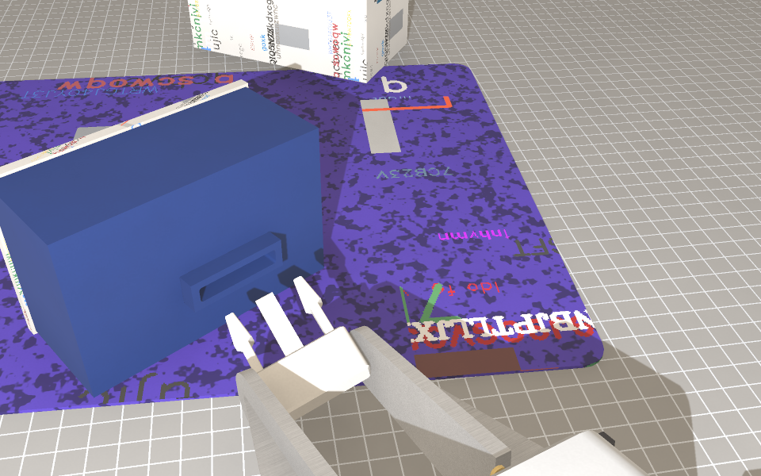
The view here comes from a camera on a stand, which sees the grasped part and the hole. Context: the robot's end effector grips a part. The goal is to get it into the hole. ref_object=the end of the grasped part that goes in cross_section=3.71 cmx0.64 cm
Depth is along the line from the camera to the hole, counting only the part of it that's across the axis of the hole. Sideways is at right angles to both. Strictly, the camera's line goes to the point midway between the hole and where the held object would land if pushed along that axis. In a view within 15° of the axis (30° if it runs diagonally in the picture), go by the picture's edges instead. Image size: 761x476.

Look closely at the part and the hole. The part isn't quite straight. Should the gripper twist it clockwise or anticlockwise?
clockwise

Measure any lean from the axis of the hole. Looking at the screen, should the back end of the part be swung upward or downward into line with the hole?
upward

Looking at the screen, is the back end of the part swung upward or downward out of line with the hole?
downward

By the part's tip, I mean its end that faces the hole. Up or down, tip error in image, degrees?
Up 18°

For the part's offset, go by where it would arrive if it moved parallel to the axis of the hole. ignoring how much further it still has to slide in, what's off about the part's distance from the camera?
it's too close

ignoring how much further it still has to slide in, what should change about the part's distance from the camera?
make it farther

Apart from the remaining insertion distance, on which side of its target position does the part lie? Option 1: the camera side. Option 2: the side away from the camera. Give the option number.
1

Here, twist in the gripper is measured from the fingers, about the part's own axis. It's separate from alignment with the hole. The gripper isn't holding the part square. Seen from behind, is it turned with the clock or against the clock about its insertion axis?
It's turned against the clock.
